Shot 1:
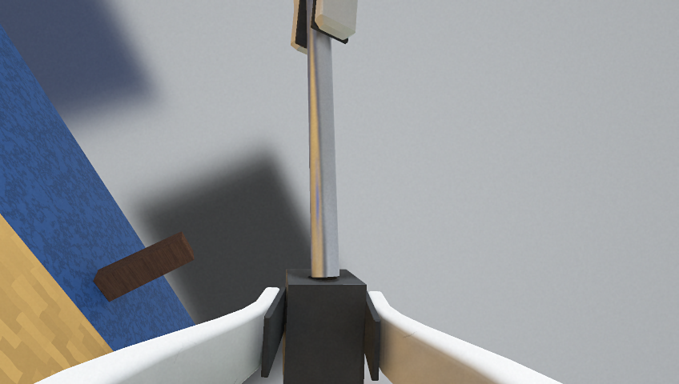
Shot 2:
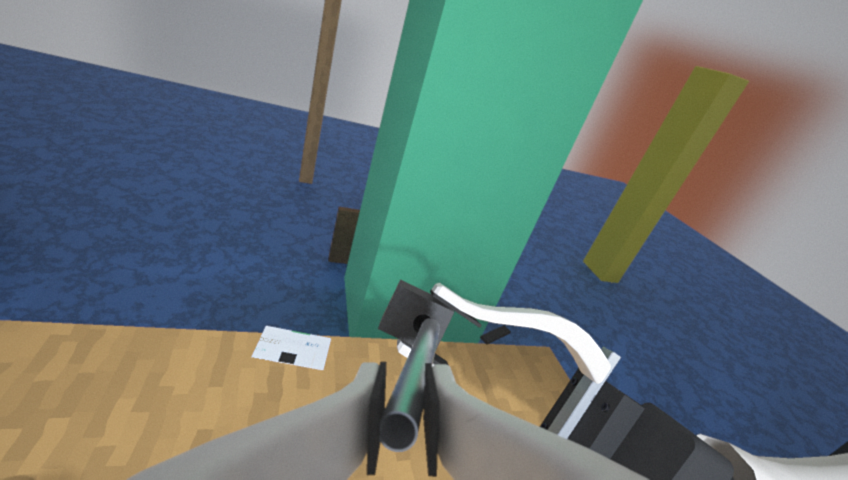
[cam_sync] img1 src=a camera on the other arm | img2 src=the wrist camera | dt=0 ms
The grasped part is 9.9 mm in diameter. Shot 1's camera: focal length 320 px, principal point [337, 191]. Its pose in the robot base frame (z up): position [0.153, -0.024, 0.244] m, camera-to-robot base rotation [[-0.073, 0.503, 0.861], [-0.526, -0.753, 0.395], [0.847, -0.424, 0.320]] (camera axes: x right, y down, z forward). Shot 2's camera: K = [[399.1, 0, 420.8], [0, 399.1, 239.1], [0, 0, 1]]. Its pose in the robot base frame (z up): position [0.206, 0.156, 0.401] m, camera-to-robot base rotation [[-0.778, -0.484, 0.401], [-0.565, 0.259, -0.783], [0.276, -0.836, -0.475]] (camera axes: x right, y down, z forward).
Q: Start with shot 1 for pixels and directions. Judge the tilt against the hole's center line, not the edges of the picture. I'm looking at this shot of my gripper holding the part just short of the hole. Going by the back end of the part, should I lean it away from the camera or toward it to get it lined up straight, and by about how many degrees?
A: Toward the camera, 6°

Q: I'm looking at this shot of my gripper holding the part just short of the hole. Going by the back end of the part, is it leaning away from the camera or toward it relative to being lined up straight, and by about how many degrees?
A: Away from the camera, 6°

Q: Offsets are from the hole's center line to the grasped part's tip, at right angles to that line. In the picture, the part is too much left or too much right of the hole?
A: Too much right

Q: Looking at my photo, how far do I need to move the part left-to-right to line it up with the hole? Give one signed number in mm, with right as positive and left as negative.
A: -1.0 mm

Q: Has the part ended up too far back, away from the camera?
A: No

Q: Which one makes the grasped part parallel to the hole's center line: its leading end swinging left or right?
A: left

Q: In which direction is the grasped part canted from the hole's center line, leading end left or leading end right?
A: right

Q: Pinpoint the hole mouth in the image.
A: [322, 277]

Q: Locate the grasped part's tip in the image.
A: [325, 276]

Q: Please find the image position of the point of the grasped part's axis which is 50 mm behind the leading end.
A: [321, 139]

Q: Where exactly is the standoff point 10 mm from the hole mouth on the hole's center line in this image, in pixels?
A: [323, 249]

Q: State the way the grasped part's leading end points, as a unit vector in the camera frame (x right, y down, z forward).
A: [0.03, 0.98, -0.19]

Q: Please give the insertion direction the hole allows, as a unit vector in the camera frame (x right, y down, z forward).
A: [-0.04, 0.99, -0.09]

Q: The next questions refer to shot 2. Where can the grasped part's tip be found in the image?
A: [430, 327]

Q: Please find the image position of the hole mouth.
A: [422, 324]

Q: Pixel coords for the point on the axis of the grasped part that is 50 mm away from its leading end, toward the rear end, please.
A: [422, 354]

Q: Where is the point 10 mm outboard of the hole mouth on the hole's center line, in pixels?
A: [423, 328]

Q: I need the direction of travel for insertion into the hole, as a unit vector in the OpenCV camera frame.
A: [-0.03, 0.00, 1.00]

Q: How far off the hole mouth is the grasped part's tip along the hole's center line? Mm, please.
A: 1.2 mm

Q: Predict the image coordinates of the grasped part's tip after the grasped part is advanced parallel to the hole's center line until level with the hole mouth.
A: [430, 327]

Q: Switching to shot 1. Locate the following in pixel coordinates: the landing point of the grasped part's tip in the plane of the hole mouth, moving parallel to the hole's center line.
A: [325, 279]

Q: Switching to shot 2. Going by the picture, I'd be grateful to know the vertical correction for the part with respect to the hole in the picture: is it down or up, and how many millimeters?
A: Up, 1.5 mm

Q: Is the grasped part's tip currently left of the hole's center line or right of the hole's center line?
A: right

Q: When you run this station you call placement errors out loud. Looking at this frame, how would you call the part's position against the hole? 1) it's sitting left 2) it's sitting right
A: 2
